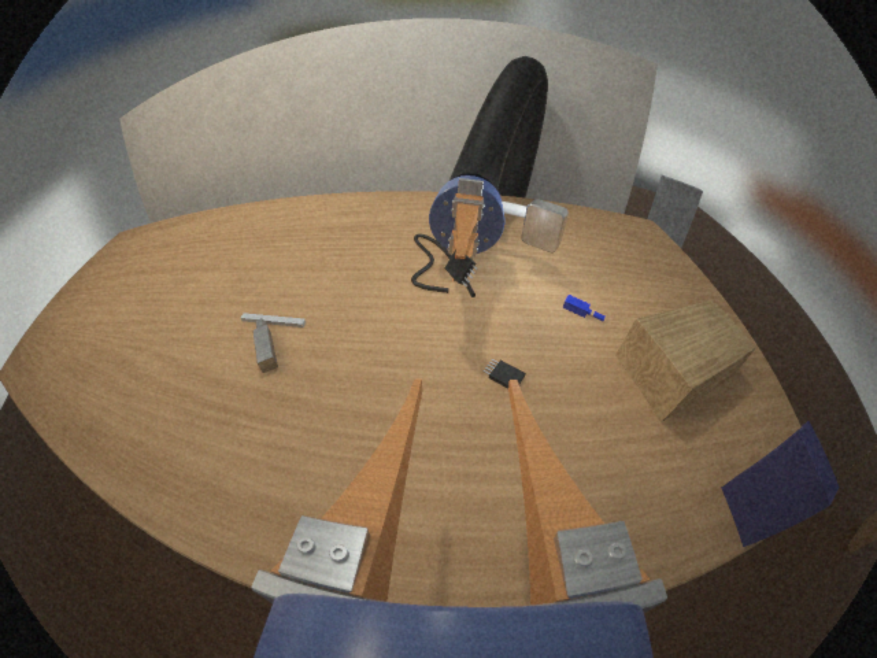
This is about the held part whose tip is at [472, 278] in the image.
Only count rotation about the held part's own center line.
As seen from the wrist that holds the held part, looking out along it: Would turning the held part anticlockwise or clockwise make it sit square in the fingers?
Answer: clockwise

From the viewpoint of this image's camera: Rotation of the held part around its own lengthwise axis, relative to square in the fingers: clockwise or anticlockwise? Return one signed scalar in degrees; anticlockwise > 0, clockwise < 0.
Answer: -30

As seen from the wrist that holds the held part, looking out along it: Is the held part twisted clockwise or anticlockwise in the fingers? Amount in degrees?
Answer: anticlockwise, 30°

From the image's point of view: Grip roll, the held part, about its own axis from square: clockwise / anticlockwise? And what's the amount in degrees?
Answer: clockwise, 30°
